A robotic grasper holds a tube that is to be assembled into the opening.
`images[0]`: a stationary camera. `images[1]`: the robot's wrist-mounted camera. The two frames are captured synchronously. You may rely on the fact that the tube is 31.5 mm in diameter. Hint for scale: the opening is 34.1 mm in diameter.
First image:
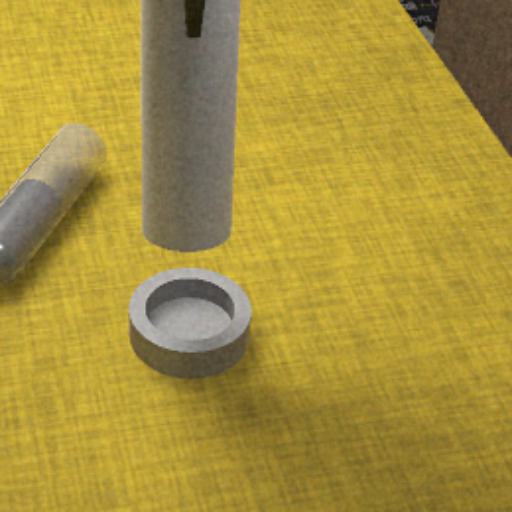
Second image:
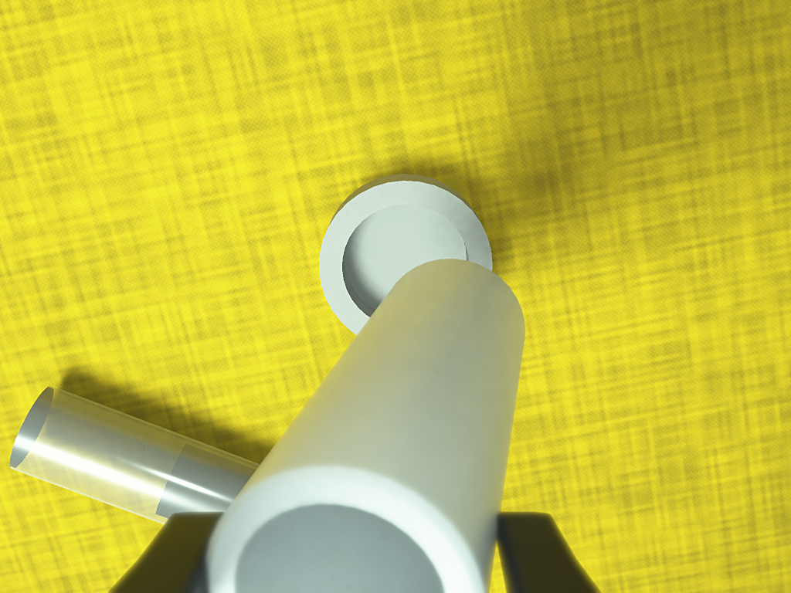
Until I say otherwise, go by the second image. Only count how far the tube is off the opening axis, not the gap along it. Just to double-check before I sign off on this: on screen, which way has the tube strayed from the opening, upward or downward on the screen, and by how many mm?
Downward, 2.5 mm

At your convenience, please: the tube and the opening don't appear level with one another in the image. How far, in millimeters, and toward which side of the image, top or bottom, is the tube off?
Toward the bottom, 2.5 mm

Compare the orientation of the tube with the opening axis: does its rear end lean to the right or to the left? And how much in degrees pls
Left, 11°

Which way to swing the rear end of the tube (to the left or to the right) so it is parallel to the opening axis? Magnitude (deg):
Right, 11°
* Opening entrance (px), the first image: (189, 308)
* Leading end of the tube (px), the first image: (186, 229)
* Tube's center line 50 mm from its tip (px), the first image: (188, 96)
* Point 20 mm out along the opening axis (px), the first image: (191, 269)
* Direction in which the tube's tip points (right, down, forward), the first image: [0.02, 0.87, 0.50]
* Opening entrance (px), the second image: (405, 267)
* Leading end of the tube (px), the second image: (451, 329)
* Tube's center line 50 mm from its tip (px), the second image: (412, 424)
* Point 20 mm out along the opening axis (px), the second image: (406, 286)
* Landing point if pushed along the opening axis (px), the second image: (440, 276)
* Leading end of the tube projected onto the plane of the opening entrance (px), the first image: (183, 325)

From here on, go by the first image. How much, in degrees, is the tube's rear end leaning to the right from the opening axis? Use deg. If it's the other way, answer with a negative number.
-1

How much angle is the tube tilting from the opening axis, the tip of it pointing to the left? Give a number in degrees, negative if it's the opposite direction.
-1

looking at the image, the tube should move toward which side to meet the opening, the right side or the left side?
the right side
